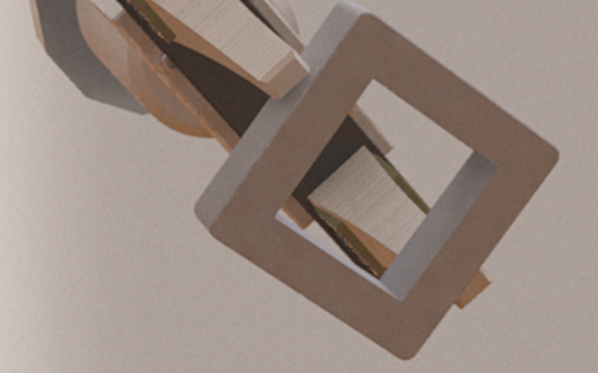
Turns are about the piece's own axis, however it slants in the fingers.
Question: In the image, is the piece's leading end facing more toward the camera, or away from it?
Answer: toward
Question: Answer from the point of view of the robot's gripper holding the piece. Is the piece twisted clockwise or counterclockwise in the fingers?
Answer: clockwise
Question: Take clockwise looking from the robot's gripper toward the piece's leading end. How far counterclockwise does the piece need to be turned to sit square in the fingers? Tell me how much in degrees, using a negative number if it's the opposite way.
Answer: 12.9
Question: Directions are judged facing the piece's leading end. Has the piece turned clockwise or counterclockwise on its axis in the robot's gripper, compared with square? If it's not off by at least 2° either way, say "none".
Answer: counterclockwise
